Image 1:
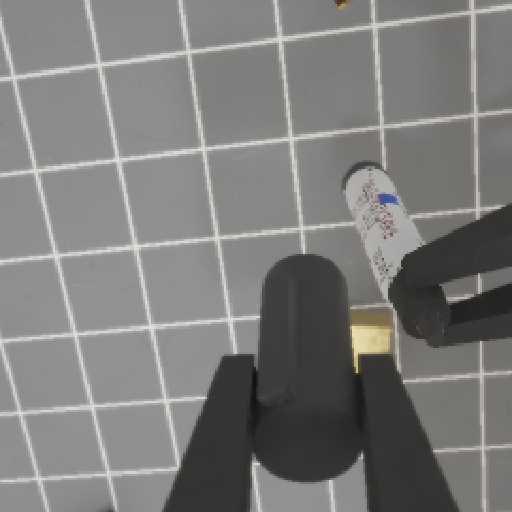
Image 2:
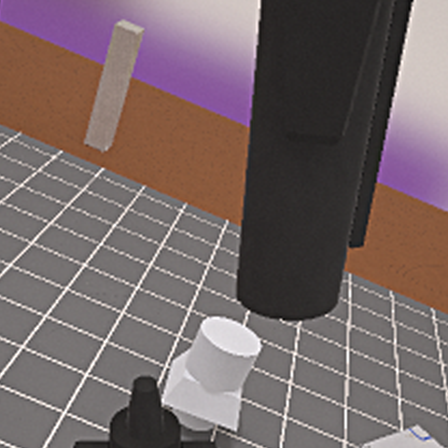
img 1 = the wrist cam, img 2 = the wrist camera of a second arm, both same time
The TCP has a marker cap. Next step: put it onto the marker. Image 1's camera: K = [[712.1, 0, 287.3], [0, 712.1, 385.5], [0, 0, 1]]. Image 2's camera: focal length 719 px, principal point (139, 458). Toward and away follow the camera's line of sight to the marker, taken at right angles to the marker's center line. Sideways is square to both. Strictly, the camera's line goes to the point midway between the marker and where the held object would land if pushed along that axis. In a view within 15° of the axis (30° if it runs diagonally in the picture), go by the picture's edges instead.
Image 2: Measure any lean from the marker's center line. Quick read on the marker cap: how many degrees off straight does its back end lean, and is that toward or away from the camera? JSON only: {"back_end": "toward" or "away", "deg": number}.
{"back_end": "away", "deg": 5.7}

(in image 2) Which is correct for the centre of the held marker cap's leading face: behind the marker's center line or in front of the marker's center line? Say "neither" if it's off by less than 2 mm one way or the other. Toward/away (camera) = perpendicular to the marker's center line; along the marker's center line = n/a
Behind
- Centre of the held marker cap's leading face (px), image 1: (304, 290)
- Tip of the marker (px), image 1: (436, 340)
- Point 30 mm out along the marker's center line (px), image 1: (476, 427)
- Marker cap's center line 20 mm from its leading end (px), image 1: (305, 348)
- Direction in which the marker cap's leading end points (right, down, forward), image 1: [0.01, -0.63, 0.77]
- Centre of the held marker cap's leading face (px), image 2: (286, 296)
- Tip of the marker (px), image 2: (145, 383)
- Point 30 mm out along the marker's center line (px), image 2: (146, 194)
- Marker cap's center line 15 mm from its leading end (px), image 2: (297, 211)
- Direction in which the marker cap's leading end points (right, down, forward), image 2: [0.01, 0.77, 0.64]
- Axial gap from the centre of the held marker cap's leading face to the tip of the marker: 1 mm
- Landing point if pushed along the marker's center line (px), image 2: (285, 301)
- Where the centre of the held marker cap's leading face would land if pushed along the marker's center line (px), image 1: (304, 288)

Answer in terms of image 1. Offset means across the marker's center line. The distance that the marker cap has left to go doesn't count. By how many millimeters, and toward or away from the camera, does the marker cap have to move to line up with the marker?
24 mm away from the camera.
